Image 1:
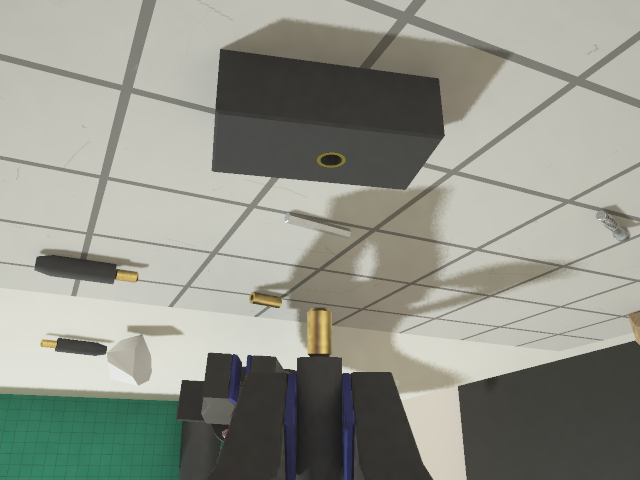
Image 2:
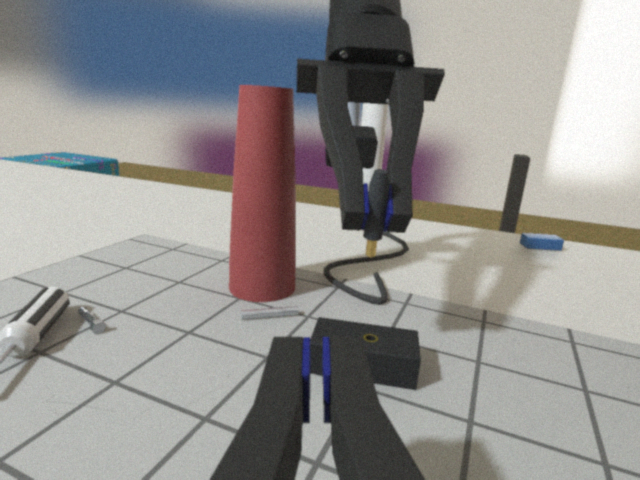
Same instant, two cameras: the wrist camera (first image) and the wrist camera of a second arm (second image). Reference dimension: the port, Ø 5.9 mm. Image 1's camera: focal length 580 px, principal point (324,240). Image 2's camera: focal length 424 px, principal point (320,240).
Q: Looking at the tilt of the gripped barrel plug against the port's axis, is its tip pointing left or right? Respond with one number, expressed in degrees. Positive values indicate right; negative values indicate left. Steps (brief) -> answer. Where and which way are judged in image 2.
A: Tip at (370,255)
30 mm back along its center line: (377,202)
If it were straight, that would be at (376,199)
The difference has a component of 1.3 px right
At about 2.02 px/mm, that's 1.3 / 2.02 = 0.6 mm
Its tail end leans asin(0.6 / 30) = 1° that way, so its tip points left
So: -1

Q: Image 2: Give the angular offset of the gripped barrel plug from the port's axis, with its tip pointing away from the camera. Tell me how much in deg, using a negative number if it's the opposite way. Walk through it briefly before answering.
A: If it were straight, the gripped barrel plug would be seen about 71° from end-on
It's seen about 62° from end-on
Its tail end leans 71 - 62 = 9° towards the camera, so its tip points away from the camera
So: +9

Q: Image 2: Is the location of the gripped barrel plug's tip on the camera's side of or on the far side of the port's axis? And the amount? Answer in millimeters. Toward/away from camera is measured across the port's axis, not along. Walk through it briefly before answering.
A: Image 2: tip at (370,255), port at (370,338)
Image 1: tip at (319,308), port at (331,160)
Let g be the gap along the axis, d the offset away from image 2's camera, and s the offset to the right in image 2
s ≈ -4.8 mm
In image 2 it looks 42.1 mm out along the axis: 0.86 g + 0.5 d + 0.01 s = 42.1
In image 1 it looks 33.4 mm out along the axis: 0.86 g - 0.5 d + 0.11 s = 33.4
Solving: g = 44.2 mm, d = 8.2 mm
So: 8.2 mm to the far side

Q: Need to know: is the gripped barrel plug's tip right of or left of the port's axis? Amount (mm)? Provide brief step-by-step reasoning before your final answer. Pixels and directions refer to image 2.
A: Tip at (370,255), port at (370,338)
Gap along the axis ≈ 44.1 mm
Pushed straight in, it lands at (362,329)
Its miss has a component of 8.9 px left
Scale that way ≈ 1.84 px/mm
Offset = 8.9 / 1.84 = 4.8 mm
So: 4.8 mm left
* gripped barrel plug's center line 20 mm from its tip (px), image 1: (319,399)
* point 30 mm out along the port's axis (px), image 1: (332,264)
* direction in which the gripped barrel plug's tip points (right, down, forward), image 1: [0.00, -0.97, 0.25]
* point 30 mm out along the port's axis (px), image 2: (376,287)
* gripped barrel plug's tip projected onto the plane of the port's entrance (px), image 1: (319,142)

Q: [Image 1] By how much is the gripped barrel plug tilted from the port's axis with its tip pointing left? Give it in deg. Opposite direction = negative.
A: -1

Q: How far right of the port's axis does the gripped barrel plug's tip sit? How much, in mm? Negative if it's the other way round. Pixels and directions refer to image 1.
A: -3.2

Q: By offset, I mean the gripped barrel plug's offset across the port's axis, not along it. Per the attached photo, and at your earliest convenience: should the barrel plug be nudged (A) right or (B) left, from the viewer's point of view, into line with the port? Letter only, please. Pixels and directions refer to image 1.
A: A
